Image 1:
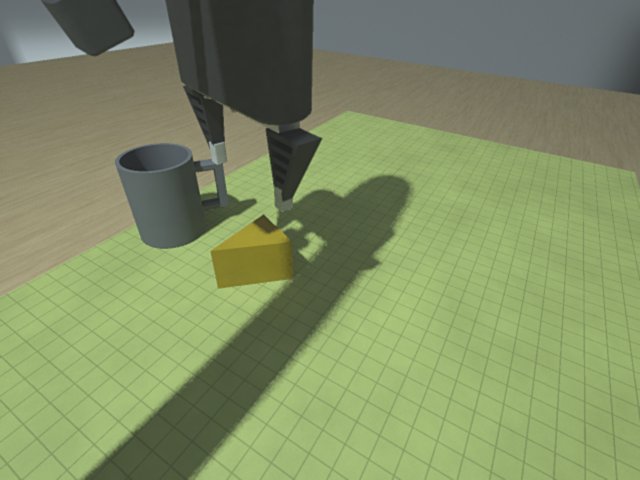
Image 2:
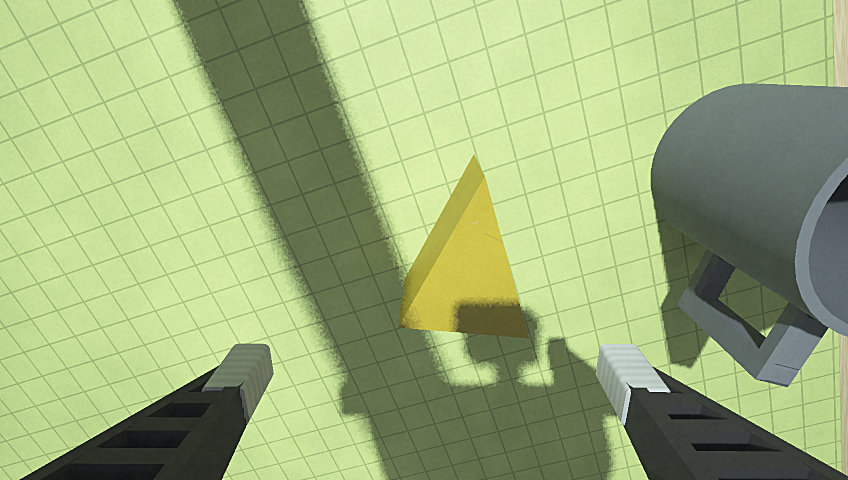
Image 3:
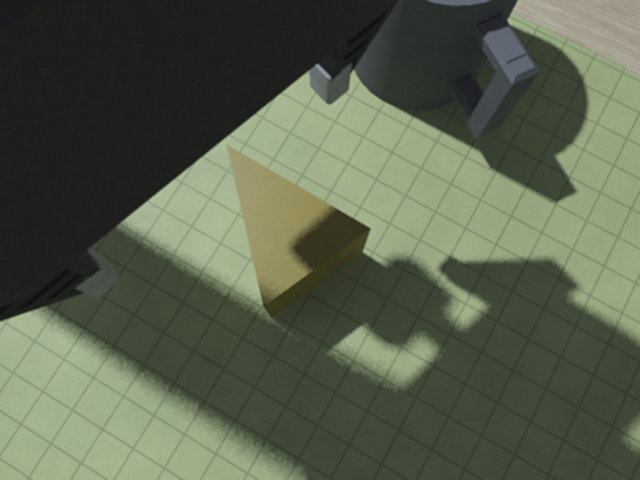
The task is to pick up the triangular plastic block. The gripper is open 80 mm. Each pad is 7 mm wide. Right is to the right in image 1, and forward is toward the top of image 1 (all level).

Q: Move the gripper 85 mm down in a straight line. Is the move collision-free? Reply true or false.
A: true
